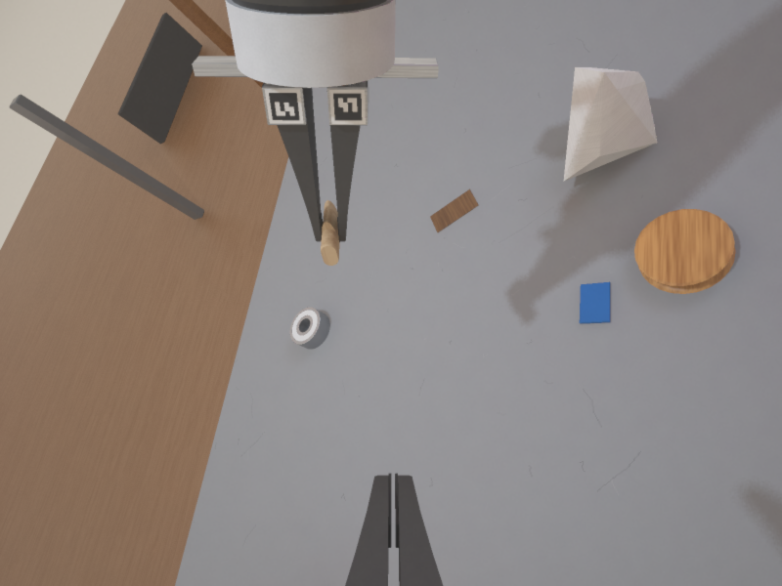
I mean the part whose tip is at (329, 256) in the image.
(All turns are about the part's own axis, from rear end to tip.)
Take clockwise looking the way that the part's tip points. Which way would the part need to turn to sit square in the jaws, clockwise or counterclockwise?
counterclockwise
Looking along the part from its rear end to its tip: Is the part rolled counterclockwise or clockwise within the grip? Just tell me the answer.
clockwise
